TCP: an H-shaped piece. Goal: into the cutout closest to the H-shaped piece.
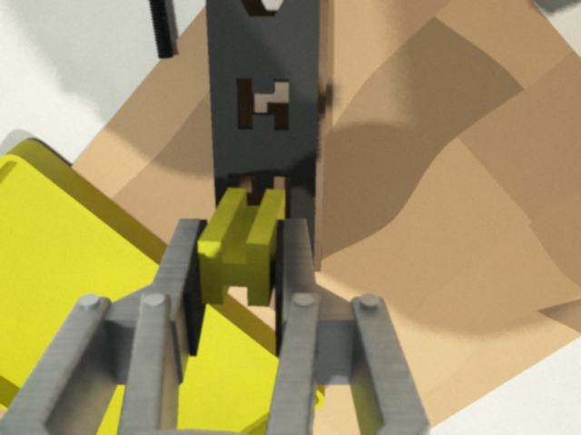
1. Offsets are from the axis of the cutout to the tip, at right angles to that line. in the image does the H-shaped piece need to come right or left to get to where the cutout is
right
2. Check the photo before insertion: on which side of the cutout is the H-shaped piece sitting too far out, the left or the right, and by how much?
The left, 1.0 mm
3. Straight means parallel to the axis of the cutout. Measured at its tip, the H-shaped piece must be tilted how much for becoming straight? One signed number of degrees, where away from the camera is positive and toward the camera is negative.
-2°
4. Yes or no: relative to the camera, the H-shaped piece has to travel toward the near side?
No
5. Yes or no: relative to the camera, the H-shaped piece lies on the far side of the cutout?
No
